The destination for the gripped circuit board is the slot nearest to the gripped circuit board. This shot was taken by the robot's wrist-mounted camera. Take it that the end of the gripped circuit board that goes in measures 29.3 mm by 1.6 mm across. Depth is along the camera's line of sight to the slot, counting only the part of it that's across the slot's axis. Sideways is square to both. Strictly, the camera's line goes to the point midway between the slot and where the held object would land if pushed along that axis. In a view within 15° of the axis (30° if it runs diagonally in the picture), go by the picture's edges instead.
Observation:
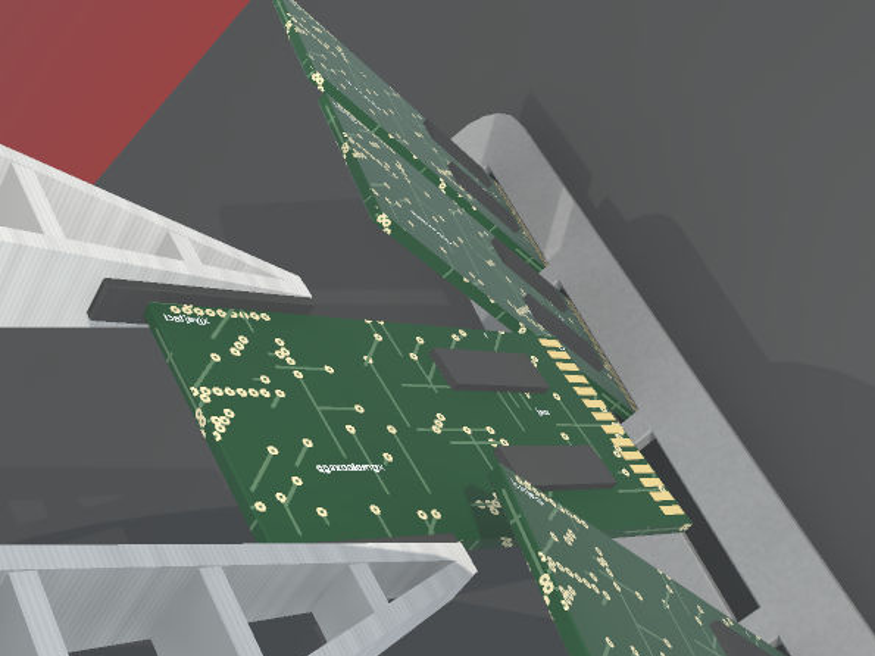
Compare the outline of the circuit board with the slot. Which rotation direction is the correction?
Counterclockwise
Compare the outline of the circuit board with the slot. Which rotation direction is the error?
Clockwise
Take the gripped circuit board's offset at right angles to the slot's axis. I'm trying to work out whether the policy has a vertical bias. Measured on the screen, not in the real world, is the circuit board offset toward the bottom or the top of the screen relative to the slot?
Top
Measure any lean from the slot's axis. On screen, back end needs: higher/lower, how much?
Higher, 21.8°
